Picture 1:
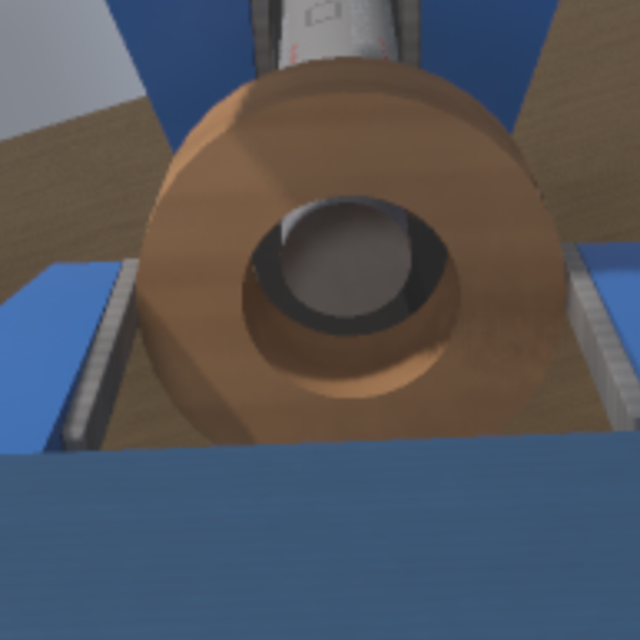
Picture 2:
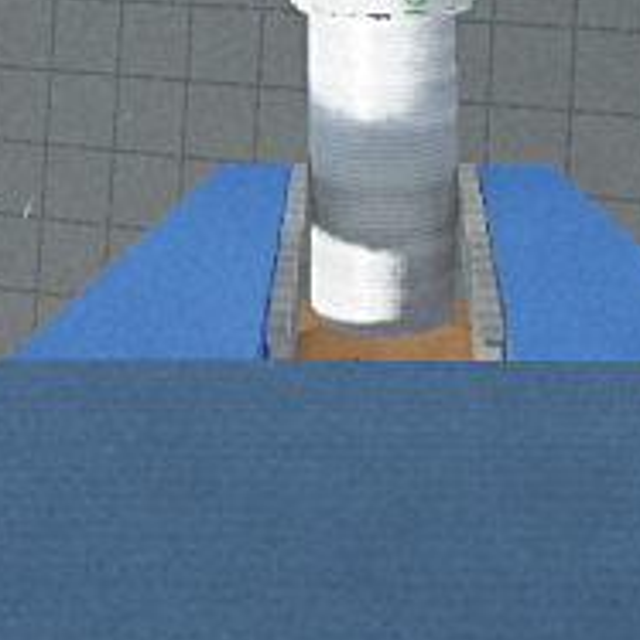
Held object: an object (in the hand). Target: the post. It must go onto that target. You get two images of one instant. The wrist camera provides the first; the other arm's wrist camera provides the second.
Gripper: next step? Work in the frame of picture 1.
Swing the object's rear end 7° to the far side, pivoting on its leading end. Move the object 3.5 mm to the far side. Then guide it straight on.
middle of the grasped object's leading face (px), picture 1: [349, 245]
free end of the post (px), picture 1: [345, 260]
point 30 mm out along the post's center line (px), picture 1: [351, 429]
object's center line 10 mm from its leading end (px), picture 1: [350, 283]
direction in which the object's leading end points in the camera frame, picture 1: [0.00, -0.25, 0.97]
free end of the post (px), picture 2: [384, 308]
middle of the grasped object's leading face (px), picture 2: [388, 348]
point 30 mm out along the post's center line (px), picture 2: [385, 587]
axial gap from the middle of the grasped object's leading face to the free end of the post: 2.7 mm
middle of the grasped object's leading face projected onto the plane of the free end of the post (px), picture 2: [388, 321]
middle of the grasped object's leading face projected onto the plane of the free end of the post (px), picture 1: [348, 232]
